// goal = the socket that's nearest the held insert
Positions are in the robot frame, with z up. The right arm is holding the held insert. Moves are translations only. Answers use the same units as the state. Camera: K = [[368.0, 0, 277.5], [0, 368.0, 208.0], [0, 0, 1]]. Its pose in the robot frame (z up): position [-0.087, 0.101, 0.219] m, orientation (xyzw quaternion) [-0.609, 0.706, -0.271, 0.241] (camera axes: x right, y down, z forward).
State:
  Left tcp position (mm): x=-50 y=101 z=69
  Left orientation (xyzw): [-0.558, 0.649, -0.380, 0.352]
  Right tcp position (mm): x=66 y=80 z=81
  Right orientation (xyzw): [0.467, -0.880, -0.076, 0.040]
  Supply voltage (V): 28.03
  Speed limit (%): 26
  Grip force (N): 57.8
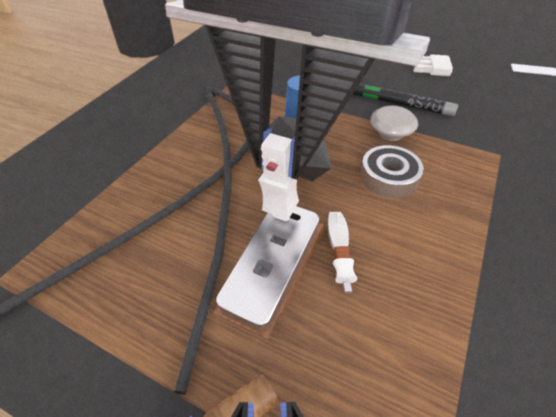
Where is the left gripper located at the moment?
x=-50 y=101 z=69
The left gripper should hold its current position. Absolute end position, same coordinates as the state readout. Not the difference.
x=-50 y=101 z=69
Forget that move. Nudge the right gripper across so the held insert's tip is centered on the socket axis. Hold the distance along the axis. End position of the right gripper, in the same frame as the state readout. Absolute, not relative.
x=66 y=73 z=81
